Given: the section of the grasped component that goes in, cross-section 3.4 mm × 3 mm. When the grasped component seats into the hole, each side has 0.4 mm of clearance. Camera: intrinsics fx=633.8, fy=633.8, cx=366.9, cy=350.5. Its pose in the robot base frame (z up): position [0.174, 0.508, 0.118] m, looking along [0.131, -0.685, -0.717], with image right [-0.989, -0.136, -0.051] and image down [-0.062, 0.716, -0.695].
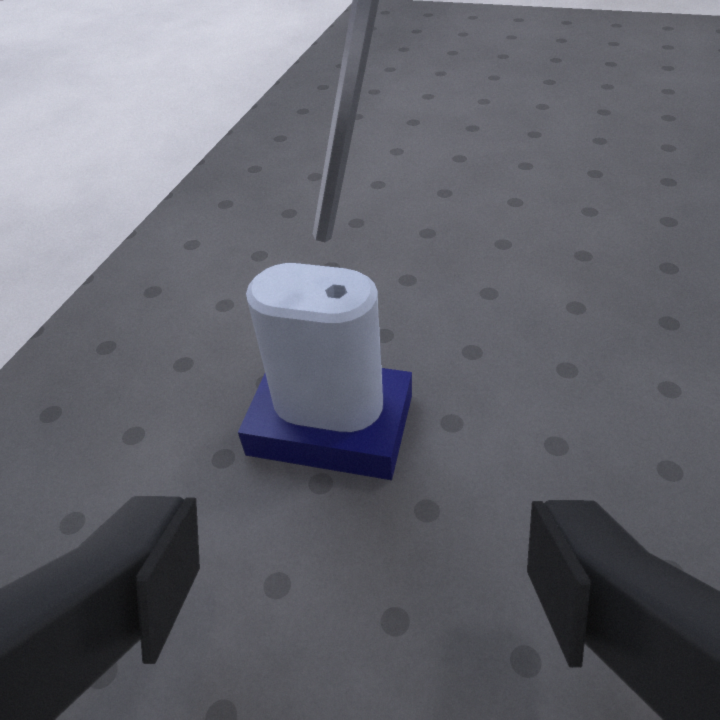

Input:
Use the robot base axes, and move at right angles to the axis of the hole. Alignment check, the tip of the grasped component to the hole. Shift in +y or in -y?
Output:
+y
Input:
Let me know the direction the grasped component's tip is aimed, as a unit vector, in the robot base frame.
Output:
[0.25, 0.00, -0.97]
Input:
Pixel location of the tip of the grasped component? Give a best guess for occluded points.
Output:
(321, 237)
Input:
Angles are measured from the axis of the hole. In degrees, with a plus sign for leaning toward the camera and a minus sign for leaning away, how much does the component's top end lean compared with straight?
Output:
+4°
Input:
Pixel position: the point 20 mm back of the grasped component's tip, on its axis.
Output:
(340, 133)
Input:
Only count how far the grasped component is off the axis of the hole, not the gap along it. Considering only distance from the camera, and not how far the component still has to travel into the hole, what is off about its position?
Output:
It is too far from the camera
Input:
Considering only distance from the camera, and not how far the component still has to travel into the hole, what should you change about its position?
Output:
Move it closer to the camera
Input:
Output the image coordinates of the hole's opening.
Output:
(336, 291)
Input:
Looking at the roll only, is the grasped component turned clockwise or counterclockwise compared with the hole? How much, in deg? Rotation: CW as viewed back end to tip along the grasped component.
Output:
5 deg counterclockwise
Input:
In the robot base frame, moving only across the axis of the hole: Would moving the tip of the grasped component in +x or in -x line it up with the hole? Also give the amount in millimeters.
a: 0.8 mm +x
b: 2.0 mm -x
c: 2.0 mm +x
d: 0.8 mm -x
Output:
b
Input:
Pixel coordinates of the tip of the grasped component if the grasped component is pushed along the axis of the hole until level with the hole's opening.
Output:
(327, 283)
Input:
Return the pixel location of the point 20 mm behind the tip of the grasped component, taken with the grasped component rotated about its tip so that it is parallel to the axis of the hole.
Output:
(308, 129)
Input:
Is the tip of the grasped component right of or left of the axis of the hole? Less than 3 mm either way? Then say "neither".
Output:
neither
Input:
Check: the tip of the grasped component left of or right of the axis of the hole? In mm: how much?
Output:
1.4 mm left
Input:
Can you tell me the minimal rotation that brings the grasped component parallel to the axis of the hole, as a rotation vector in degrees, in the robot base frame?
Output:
[0, 14, 0]
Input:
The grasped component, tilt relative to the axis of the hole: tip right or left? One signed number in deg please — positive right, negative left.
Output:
-14
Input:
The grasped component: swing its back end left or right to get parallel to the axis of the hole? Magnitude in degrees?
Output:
14 deg left
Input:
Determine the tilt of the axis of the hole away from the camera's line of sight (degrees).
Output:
50
